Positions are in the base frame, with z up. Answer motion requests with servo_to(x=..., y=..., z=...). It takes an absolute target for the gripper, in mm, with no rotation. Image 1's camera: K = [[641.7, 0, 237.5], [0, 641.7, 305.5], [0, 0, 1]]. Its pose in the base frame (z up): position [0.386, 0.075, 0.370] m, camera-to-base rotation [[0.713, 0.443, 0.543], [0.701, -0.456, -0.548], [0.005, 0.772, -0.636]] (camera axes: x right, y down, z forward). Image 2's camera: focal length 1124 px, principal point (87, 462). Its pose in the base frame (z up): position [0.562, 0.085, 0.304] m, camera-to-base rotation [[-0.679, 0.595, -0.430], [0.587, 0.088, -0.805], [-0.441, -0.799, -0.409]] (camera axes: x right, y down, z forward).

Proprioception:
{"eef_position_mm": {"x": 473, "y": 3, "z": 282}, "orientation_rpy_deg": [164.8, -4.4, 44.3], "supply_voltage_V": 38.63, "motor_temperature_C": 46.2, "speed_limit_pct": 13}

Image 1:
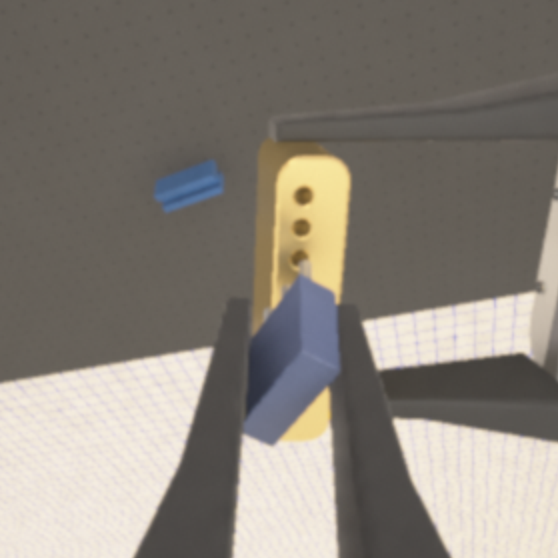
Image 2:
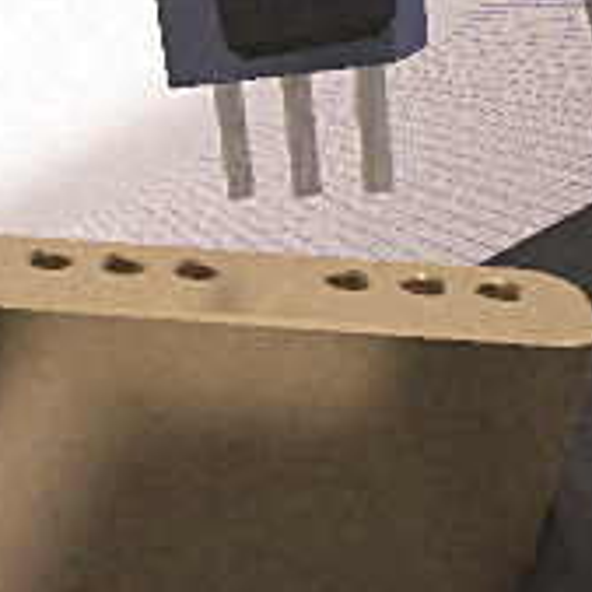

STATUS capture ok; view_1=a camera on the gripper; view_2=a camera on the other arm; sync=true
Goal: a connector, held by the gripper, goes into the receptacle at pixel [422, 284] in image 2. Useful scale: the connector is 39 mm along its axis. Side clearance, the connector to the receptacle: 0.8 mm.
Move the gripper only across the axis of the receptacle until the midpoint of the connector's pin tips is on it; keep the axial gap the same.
servo_to(x=468, y=14, z=276)
